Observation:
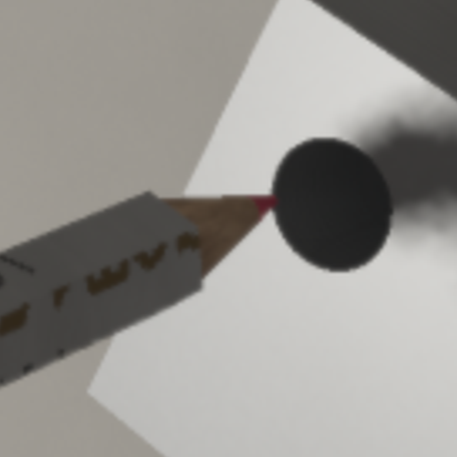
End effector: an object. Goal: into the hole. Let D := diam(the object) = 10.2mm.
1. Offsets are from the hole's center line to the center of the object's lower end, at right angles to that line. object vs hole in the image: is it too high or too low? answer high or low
high
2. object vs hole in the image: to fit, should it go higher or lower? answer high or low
low
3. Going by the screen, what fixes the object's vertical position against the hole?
Bring it lower
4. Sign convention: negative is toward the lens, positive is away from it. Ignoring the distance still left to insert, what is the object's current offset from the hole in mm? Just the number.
2.3
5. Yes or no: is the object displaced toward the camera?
No
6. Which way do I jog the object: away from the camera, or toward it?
toward
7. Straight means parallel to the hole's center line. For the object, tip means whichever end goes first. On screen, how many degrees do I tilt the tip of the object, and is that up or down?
3°, down
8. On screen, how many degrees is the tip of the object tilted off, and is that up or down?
3°, up
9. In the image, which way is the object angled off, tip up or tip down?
Tip up
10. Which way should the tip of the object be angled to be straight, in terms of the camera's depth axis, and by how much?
Away from the camera, 3°
